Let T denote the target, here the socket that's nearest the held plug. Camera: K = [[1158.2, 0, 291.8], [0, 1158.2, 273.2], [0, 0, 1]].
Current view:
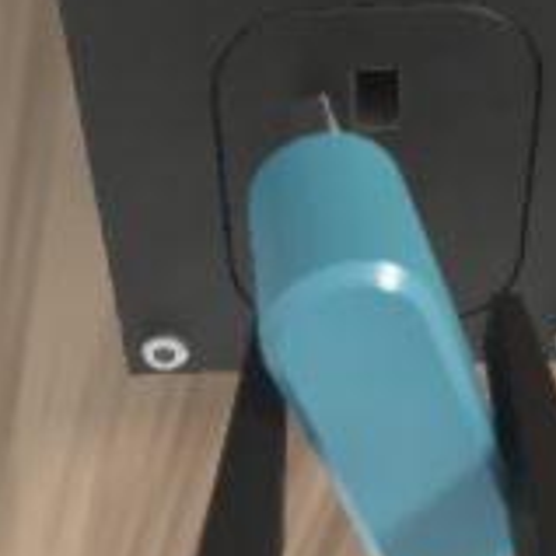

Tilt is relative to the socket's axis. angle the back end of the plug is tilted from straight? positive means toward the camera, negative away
+5°
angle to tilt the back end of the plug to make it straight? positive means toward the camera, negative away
-5°
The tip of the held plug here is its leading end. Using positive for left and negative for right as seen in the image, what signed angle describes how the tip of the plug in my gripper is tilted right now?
5°
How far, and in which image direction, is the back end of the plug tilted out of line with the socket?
5° to the right
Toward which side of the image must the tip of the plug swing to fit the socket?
Right
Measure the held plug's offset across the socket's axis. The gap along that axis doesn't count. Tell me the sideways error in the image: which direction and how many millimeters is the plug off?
Left, 3.1 mm
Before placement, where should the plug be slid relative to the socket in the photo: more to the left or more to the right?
It should be slid more to the right.
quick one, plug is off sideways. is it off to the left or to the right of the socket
to the left
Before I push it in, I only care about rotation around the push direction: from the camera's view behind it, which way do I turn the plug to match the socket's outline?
Clockwise
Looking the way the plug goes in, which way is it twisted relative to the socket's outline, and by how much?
Counterclockwise, 19°
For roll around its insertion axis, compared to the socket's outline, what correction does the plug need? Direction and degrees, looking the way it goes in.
Clockwise 19°
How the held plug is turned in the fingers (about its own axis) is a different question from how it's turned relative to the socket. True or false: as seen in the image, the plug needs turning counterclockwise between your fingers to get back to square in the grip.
False
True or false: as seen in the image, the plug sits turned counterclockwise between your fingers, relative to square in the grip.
True
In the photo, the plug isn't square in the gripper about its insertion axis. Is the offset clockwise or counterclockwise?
Counterclockwise
